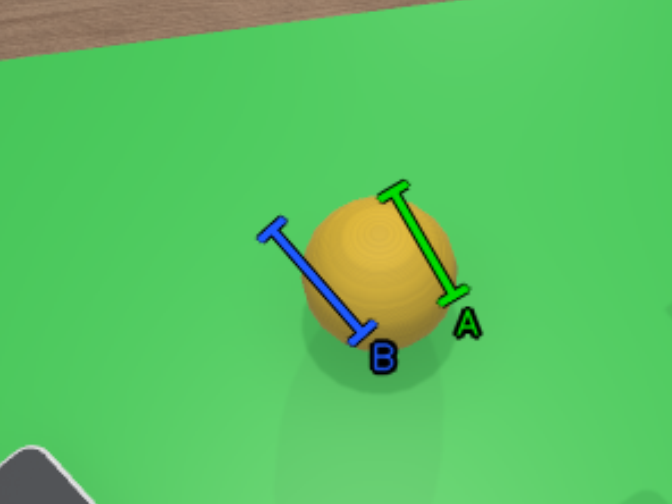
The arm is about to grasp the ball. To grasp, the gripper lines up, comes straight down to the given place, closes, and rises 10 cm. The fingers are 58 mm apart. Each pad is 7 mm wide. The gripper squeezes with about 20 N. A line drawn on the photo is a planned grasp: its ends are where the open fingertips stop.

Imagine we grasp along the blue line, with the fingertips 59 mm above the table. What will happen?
The fingers miss it, and close on air.
